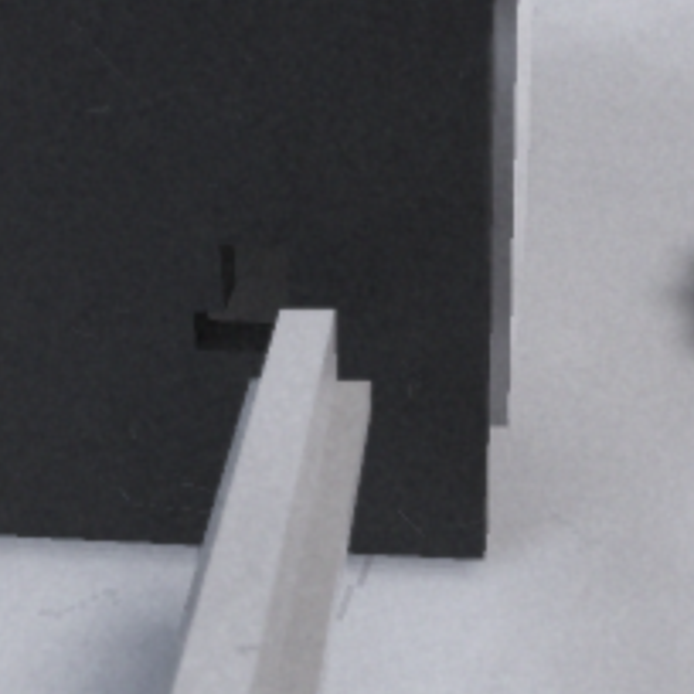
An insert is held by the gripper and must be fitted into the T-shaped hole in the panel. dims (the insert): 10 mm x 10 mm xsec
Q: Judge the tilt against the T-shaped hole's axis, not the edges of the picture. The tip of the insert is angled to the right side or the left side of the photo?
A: It is angled to the left side.

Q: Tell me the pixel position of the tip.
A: (309, 359)

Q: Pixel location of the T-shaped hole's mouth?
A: (256, 300)

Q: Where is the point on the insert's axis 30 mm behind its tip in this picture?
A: (231, 686)

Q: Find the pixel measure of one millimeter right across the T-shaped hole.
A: 11.3

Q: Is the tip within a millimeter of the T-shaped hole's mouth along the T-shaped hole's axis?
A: No

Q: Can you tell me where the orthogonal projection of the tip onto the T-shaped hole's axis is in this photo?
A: (235, 354)

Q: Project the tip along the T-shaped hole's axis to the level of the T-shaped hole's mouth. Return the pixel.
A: (325, 304)

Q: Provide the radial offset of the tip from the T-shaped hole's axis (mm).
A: 6.2 mm
